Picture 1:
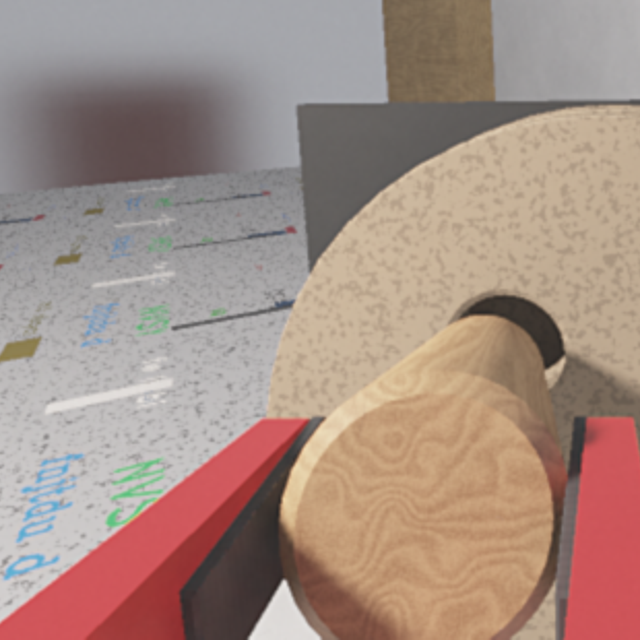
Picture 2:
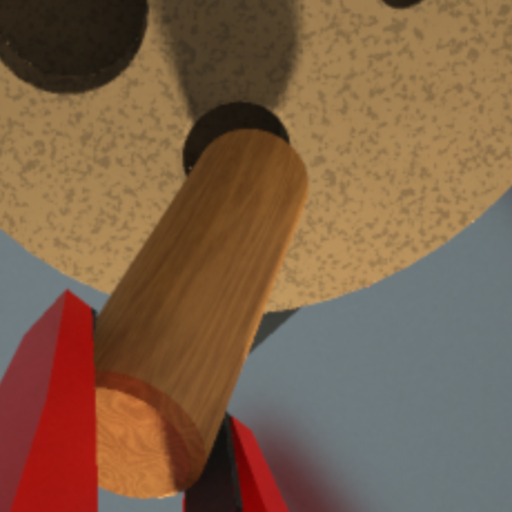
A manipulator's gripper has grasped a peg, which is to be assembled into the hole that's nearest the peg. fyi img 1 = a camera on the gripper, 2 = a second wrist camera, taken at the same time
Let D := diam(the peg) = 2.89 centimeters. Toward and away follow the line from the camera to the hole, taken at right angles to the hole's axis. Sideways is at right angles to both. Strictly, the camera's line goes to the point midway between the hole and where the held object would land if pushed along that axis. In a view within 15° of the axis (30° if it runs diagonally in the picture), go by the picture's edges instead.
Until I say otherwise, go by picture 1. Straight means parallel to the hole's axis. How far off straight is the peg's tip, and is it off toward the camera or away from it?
21°, away from the camera
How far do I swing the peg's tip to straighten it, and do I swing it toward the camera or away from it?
21°, toward the camera
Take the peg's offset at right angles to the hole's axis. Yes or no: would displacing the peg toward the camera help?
Yes
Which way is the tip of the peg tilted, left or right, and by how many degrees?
Left, 2 degrees
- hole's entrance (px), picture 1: (506, 352)
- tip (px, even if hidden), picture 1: (481, 378)
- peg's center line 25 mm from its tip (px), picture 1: (474, 397)
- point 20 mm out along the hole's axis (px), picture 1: (486, 390)
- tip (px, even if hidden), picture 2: (253, 179)
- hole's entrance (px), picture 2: (236, 157)
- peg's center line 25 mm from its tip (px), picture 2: (228, 227)
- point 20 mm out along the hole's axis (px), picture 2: (246, 186)
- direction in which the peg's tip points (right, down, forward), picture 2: [0.34, -0.60, 0.73]
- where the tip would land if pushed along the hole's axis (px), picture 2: (246, 161)
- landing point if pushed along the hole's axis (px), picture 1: (495, 355)
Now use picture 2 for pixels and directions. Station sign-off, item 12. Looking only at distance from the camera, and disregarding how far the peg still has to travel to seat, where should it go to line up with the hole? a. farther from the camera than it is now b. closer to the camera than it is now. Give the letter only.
b
